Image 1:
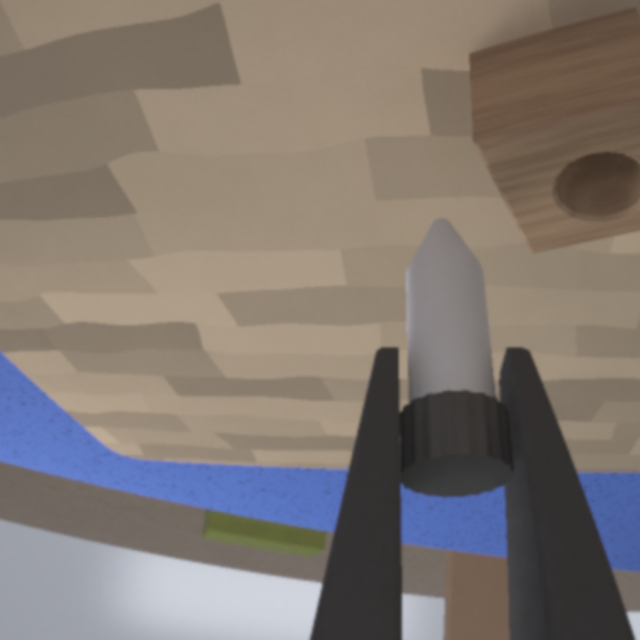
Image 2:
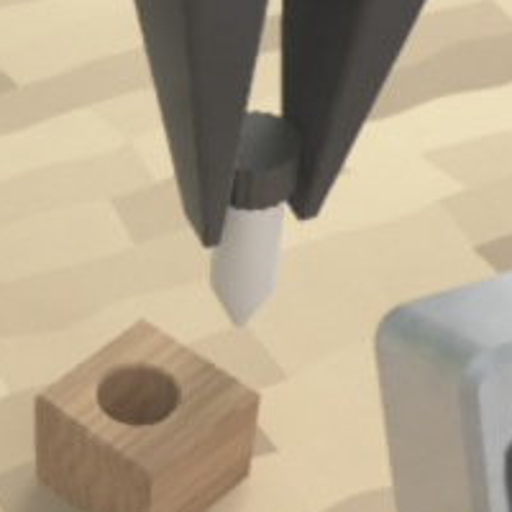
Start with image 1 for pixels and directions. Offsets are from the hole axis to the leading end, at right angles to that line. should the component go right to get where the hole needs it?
yes
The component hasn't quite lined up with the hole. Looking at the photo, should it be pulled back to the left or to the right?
It should be pulled back to the right.
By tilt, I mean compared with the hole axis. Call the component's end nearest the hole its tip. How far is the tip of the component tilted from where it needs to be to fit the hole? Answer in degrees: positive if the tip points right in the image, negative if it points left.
-4°
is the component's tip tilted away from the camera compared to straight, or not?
yes
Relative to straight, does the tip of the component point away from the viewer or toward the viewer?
away
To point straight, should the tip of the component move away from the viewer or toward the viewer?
toward
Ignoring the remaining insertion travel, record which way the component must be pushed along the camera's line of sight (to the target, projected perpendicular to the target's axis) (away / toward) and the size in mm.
Toward, 6 mm
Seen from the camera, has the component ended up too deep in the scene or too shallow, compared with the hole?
Too deep
